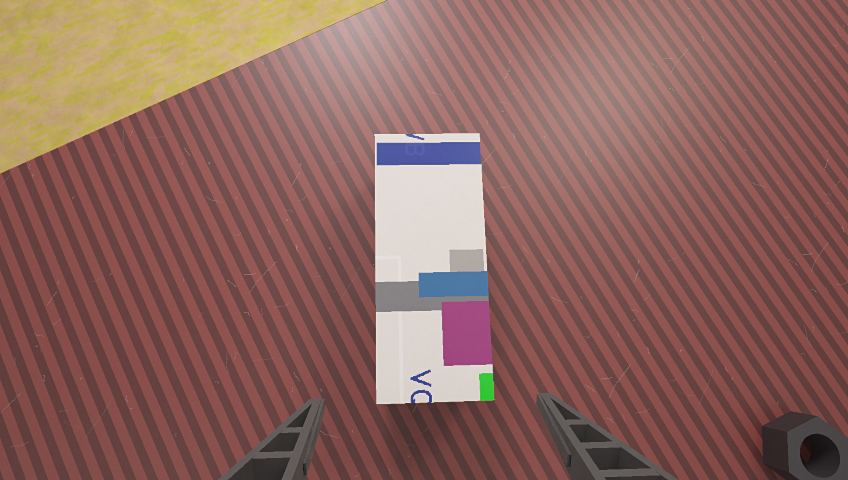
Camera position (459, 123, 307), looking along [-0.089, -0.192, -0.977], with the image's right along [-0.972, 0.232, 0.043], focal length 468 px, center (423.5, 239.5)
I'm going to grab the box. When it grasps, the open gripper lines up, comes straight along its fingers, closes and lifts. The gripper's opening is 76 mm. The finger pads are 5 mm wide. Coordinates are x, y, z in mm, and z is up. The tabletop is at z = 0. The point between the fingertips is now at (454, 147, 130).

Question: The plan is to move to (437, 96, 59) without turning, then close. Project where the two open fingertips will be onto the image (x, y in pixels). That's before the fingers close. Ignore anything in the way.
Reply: (360, 280) and (503, 278)

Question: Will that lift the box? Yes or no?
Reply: Yes
